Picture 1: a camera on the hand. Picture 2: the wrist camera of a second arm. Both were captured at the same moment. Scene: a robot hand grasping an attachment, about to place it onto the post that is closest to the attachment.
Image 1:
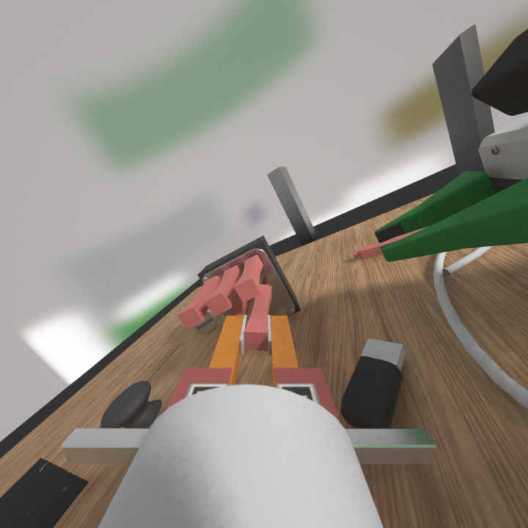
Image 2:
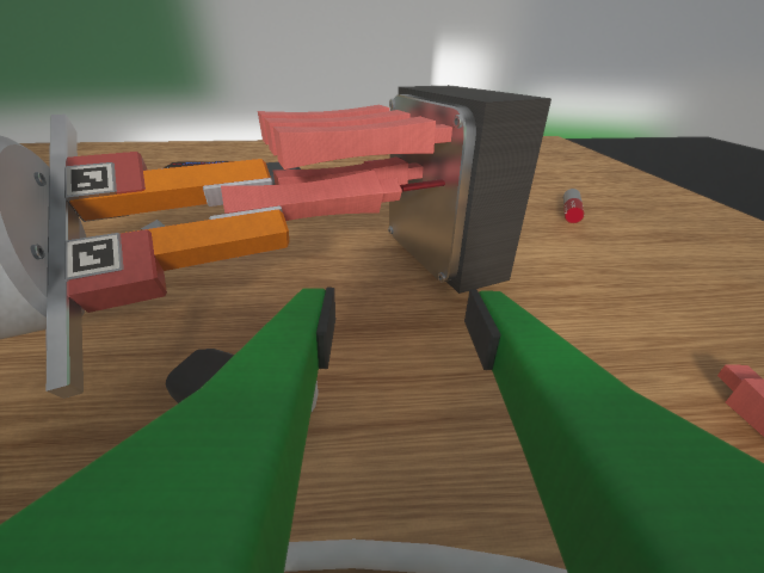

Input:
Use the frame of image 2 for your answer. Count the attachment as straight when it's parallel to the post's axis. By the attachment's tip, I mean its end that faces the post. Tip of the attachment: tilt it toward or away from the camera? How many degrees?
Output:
Away, 3°
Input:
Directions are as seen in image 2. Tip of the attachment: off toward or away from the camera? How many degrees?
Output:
Toward, 3°
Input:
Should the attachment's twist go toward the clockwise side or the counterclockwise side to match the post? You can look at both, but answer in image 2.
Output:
counterclockwise
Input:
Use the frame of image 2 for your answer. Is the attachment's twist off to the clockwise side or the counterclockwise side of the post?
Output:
clockwise
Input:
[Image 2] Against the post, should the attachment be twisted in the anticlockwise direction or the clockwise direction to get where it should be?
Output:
anticlockwise
